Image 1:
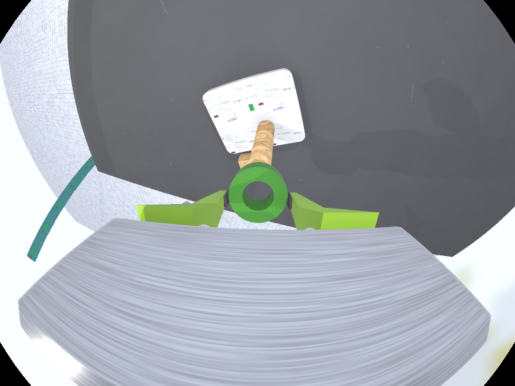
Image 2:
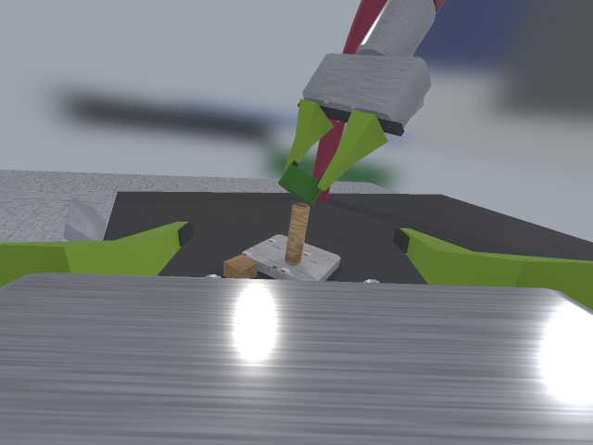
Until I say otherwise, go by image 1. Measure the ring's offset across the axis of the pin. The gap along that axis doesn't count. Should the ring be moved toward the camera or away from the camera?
toward the camera
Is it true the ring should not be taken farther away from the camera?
Yes
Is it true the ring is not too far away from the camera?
No
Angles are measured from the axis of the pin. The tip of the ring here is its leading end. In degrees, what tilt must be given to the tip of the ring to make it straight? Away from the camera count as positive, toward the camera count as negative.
-30°
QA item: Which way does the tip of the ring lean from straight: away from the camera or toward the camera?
The tip leans 30° away from the camera.
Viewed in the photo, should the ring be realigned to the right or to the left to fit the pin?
Left
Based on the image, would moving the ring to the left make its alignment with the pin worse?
No
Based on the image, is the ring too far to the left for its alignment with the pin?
No
